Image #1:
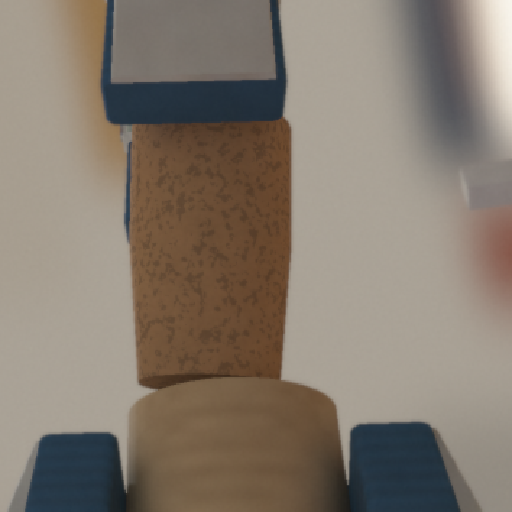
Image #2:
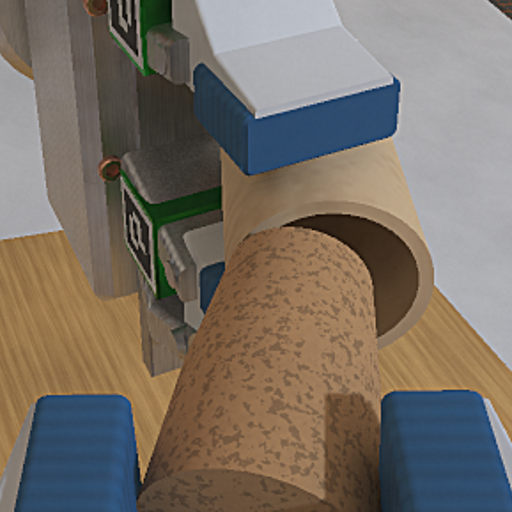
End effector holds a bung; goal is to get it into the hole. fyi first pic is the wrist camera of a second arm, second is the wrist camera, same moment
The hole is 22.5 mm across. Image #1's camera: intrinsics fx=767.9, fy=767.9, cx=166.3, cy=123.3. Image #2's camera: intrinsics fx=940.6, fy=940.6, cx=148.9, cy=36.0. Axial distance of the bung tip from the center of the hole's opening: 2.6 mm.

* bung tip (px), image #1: [208, 385]
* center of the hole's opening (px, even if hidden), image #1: [231, 416]
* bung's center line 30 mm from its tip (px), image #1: [210, 165]
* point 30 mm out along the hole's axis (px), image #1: [220, 215]
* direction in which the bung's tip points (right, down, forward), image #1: [-0.03, 0.89, -0.45]
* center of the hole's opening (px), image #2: [329, 284]
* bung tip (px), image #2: [299, 282]
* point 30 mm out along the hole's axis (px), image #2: [366, 493]
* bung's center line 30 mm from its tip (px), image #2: [260, 502]
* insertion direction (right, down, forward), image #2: [0.05, -0.45, 0.89]
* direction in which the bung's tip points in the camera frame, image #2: [0.26, -0.50, 0.83]
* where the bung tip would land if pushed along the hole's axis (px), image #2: [297, 268]
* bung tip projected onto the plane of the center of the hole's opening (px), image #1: [209, 405]
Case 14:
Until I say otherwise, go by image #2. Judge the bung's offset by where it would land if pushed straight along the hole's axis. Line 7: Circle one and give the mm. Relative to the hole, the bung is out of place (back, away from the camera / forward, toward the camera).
Forward, toward the camera, 3.2 mm
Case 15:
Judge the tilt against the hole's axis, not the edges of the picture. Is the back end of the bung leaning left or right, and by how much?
Left, 12.7°
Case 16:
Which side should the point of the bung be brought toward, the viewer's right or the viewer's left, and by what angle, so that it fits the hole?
The viewer's left, 12.7°
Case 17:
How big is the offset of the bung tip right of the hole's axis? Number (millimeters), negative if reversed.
-3.6
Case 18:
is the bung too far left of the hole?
yes
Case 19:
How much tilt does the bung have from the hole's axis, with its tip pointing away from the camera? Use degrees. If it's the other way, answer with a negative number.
-1.4
